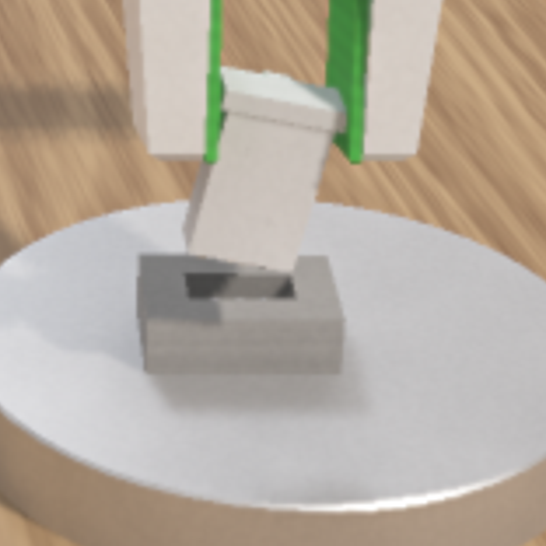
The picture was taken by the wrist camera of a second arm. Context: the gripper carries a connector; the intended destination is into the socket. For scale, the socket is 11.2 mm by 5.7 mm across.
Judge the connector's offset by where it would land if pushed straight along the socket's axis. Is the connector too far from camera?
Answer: No

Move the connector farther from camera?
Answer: Yes

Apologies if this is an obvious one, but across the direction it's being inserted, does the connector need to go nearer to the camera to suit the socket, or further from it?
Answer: further

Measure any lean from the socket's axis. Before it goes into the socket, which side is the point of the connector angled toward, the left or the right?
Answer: It's angled toward the left.

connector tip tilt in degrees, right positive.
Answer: -11
